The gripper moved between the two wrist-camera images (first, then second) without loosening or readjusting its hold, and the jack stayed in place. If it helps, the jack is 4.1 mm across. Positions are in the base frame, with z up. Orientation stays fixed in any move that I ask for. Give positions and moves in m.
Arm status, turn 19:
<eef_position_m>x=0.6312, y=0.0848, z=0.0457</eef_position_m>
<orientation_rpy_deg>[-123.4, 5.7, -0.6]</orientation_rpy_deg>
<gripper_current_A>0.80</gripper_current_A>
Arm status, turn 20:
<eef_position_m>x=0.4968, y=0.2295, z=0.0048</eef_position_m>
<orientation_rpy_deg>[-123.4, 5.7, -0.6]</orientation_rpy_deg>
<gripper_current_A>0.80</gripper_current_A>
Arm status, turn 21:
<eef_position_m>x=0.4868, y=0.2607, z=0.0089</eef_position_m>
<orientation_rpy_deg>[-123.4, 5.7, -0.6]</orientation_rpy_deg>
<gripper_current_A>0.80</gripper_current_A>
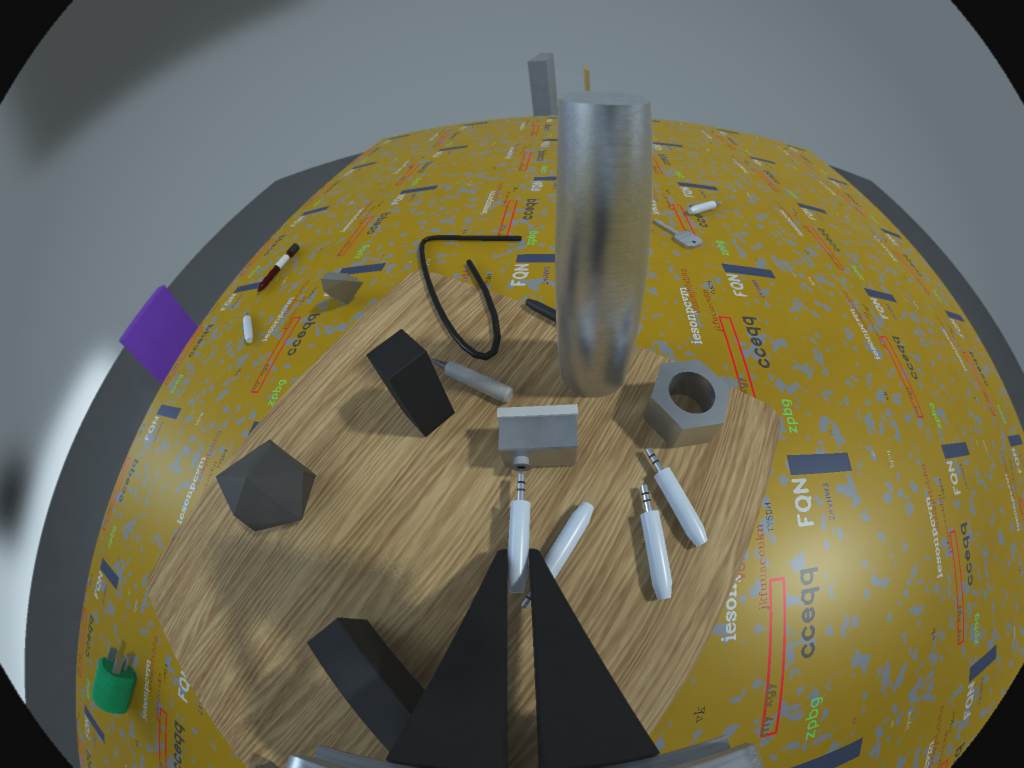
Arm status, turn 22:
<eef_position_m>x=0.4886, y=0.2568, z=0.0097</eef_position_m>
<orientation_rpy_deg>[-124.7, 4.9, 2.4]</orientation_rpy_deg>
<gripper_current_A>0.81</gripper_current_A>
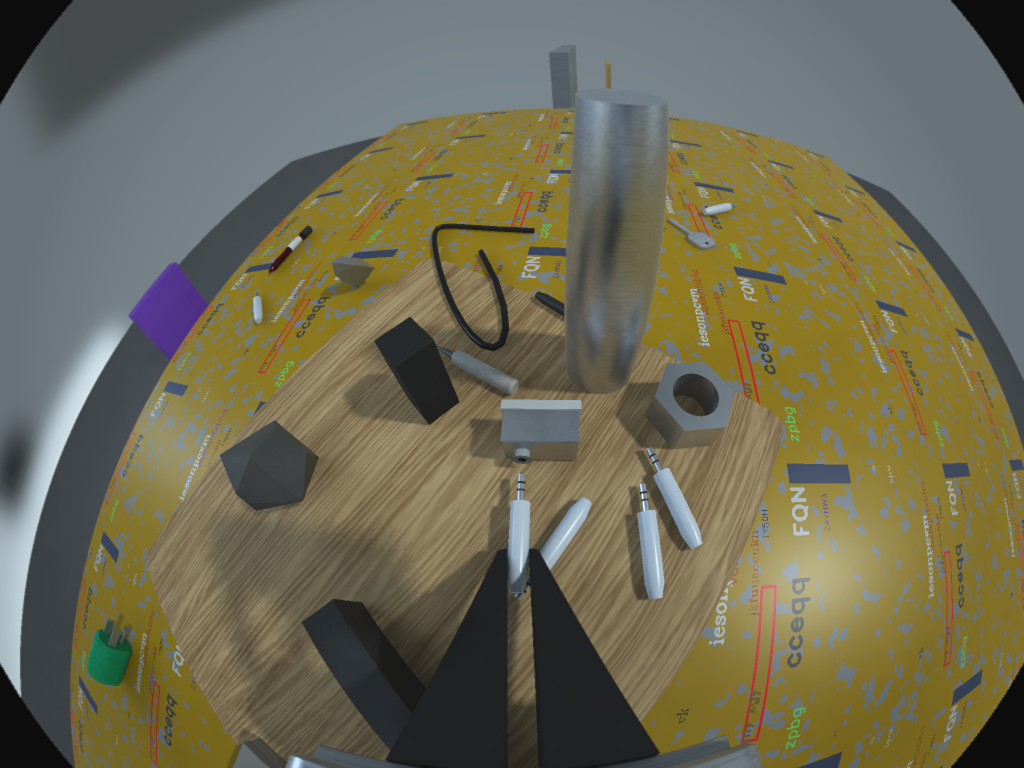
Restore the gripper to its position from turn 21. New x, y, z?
x=0.4868, y=0.2607, z=0.0089
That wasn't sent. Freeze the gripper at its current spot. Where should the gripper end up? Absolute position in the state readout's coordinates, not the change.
x=0.4886, y=0.2568, z=0.0097
